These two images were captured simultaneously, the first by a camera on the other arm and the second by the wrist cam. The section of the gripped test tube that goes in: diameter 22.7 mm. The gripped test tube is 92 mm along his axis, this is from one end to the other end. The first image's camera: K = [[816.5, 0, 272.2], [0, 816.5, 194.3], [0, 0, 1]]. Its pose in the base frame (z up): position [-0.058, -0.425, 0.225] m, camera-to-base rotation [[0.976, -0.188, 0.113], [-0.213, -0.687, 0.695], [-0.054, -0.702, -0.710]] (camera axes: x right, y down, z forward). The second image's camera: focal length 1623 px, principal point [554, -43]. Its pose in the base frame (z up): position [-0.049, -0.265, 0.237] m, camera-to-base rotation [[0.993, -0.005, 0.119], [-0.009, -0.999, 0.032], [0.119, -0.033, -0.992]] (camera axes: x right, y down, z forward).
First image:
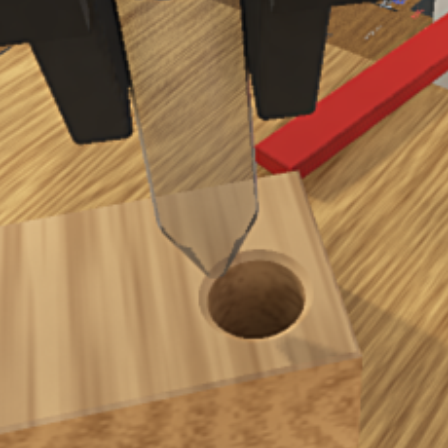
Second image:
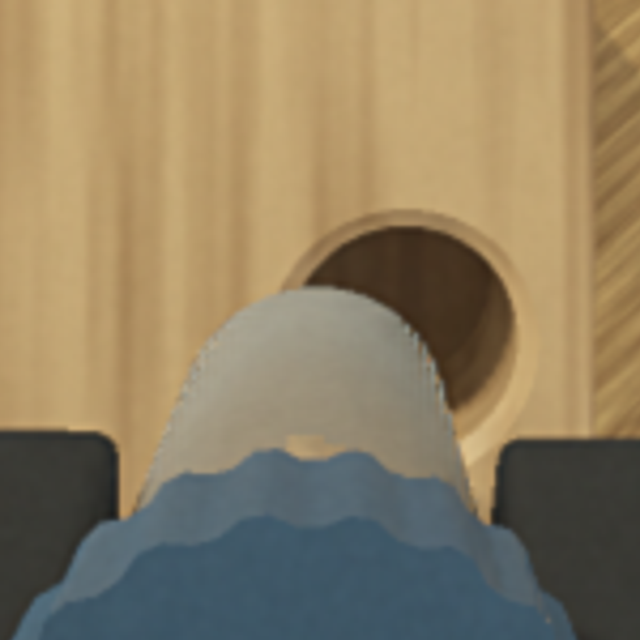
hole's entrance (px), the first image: [255, 293]
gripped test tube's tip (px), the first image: [215, 269]
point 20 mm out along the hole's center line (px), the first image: [249, 239]
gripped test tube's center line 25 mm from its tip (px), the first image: [205, 195]
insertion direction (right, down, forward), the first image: [0.05, 0.70, 0.71]
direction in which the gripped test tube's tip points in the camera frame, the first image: [0.04, 0.70, 0.71]
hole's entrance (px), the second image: [403, 345]
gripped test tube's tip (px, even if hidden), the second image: [315, 368]
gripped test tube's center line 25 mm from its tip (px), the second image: [311, 435]
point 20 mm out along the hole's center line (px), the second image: [409, 389]
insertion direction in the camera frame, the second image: [-0.12, 0.03, 0.99]
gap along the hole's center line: 11.7 mm
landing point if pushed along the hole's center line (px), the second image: [318, 344]
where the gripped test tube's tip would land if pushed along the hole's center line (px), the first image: [220, 299]
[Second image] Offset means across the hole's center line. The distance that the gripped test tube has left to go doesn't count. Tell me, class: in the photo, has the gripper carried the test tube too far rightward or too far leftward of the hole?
It has carried it too far leftward.
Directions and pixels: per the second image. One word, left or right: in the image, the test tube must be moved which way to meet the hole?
right
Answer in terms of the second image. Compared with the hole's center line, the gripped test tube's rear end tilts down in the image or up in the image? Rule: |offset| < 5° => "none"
none
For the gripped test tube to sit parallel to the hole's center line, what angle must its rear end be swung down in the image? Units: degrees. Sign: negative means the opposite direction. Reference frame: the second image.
0
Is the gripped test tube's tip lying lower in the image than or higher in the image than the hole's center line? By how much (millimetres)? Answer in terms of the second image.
0.3 mm higher
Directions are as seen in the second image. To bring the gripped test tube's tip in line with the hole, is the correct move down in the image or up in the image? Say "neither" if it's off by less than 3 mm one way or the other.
neither
